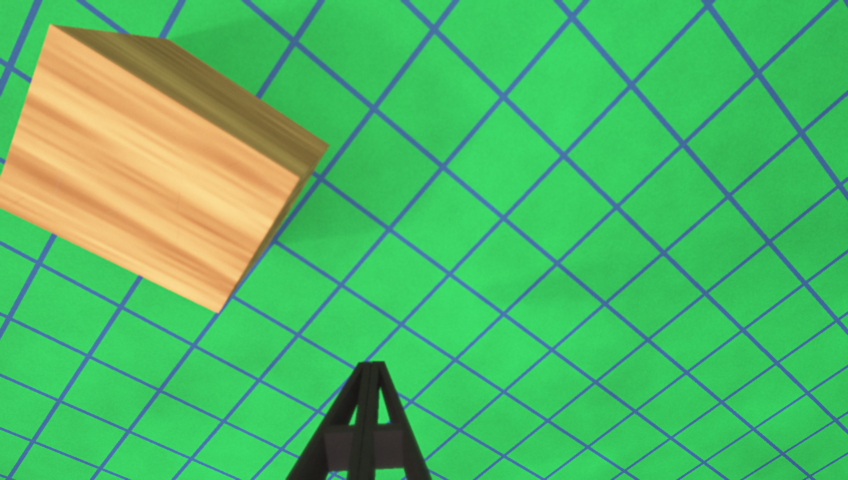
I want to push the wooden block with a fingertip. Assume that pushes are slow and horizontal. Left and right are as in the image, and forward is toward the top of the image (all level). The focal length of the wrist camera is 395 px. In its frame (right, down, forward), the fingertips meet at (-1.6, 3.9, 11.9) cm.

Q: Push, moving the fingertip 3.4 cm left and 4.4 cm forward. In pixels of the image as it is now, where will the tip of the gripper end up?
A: (226, 238)

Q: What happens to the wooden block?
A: It slides along with almost no turn.
